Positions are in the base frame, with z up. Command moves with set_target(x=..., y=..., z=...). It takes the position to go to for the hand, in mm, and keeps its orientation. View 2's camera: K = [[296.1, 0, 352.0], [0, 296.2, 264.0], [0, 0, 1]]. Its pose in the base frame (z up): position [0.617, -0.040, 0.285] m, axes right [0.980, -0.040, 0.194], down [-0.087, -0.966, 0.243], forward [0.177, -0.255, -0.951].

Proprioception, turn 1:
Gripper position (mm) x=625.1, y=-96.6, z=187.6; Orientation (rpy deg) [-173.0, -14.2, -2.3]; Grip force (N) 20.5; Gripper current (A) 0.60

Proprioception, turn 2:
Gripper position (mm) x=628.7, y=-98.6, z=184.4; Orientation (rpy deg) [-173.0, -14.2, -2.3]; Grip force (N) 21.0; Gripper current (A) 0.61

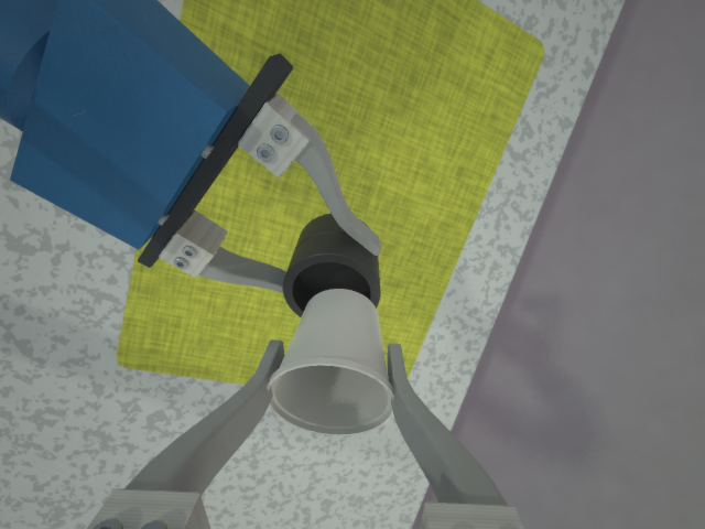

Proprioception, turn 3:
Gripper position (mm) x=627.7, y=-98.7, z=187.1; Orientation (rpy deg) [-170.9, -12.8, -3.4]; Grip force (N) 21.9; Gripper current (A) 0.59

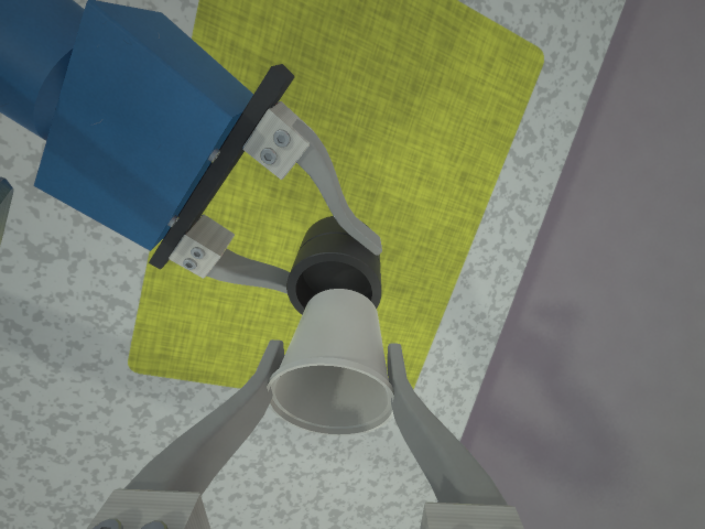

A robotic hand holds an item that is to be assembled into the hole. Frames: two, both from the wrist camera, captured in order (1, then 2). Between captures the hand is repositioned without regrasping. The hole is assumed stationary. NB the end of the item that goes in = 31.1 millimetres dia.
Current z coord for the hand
187.1

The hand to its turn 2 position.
set_target(x=628.7, y=-98.6, z=184.4)

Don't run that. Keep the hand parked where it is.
set_target(x=627.7, y=-98.7, z=187.1)

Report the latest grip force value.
21.9 N
